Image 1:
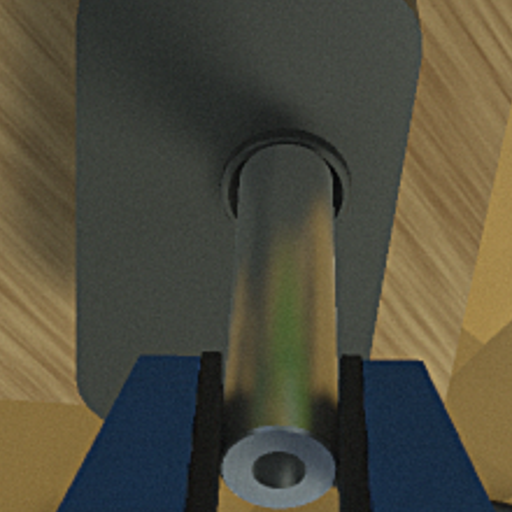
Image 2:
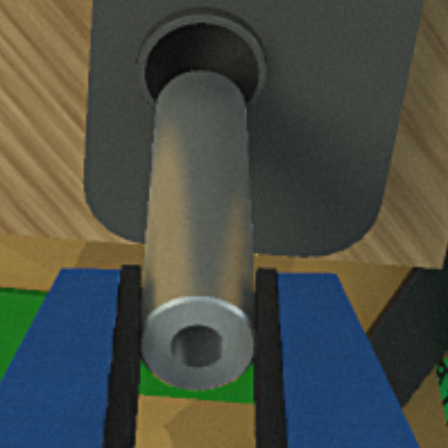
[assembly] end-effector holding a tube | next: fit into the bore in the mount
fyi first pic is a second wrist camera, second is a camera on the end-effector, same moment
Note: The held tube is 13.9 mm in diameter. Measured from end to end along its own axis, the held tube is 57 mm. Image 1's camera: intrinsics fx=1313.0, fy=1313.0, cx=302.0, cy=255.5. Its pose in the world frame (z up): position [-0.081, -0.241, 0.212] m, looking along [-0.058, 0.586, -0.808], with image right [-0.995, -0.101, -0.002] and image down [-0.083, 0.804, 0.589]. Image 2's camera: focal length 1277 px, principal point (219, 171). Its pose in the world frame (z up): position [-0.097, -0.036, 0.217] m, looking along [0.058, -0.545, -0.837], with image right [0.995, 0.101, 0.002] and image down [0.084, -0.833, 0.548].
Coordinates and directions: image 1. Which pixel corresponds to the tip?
(286, 183)
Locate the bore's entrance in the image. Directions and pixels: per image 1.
(285, 195)
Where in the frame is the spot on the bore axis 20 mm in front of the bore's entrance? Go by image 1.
(284, 273)
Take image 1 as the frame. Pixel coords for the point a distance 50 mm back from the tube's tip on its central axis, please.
(280, 424)
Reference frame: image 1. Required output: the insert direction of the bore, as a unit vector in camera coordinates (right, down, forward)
[0.00, -0.59, 0.81]
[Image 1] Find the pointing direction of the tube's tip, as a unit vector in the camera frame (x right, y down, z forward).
[0.00, -0.62, 0.79]
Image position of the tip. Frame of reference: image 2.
(201, 111)
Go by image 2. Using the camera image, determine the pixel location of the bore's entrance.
(201, 74)
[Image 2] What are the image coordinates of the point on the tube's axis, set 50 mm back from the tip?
(198, 308)
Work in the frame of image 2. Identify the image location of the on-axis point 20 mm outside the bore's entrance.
(200, 142)
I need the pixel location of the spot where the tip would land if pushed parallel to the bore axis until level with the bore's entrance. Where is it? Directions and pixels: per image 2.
(201, 99)
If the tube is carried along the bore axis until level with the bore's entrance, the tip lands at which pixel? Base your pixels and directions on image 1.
(286, 170)
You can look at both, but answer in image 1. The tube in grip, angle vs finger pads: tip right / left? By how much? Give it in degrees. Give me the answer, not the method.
0 degrees
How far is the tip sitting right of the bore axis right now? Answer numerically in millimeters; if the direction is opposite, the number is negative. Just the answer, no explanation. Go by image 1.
0.0
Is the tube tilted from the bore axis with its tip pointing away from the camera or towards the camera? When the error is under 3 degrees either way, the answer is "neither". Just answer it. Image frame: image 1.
neither
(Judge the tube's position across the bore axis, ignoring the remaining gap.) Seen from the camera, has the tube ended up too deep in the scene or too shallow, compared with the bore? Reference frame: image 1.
Too shallow
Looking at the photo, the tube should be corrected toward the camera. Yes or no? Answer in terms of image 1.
No
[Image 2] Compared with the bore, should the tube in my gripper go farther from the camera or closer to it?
It should go closer to the camera.
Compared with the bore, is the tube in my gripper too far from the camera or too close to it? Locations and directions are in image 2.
It's too far from the camera.
